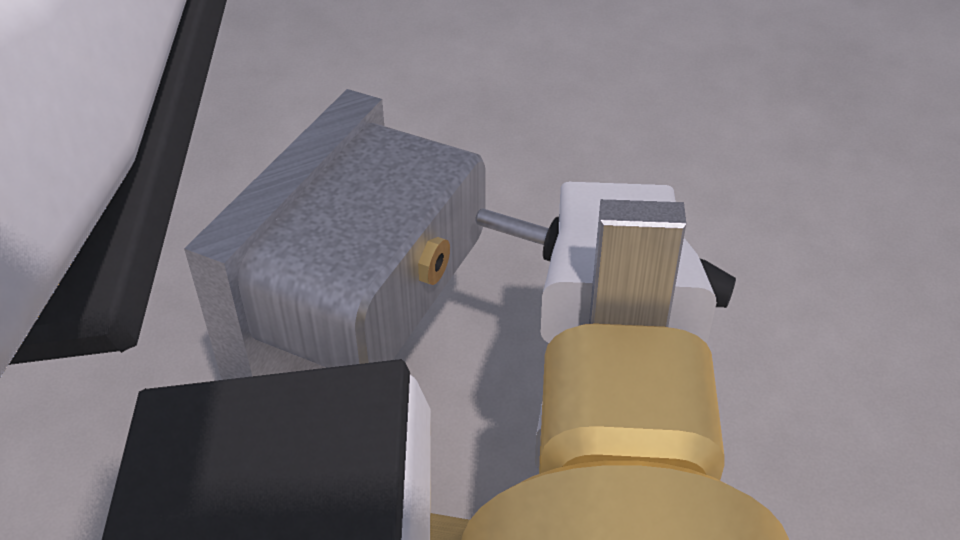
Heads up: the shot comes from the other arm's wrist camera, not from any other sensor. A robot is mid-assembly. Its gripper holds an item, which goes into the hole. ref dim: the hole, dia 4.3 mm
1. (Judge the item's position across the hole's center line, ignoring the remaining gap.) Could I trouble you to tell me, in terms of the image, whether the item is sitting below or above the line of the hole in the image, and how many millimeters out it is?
Above, 12.4 mm
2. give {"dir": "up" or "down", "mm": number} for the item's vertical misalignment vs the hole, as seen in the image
{"dir": "up", "mm": 12.4}
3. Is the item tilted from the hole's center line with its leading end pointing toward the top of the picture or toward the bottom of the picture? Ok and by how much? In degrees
1° down
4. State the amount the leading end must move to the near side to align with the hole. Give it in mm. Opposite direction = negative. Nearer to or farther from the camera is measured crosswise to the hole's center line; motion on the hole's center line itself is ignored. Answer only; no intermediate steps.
11.7
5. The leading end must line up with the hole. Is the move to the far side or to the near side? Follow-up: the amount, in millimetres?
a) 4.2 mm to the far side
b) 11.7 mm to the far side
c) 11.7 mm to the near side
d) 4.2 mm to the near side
c
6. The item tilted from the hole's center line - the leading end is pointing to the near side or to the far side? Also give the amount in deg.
0°
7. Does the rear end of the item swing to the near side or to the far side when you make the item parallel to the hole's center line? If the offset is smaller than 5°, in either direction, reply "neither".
neither
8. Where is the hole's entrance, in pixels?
[439, 262]
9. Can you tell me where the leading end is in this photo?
[478, 216]
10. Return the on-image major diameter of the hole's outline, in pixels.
20
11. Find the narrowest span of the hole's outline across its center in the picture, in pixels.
7
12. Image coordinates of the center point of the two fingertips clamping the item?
[611, 238]
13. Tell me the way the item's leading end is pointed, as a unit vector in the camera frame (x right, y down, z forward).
[-0.90, -0.29, 0.32]
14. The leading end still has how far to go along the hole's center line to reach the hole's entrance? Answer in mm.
1.1 mm
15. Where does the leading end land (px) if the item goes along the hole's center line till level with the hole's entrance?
[473, 214]
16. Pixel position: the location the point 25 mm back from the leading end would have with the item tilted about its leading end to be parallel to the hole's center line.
[580, 248]
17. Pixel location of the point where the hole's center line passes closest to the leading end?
[443, 263]
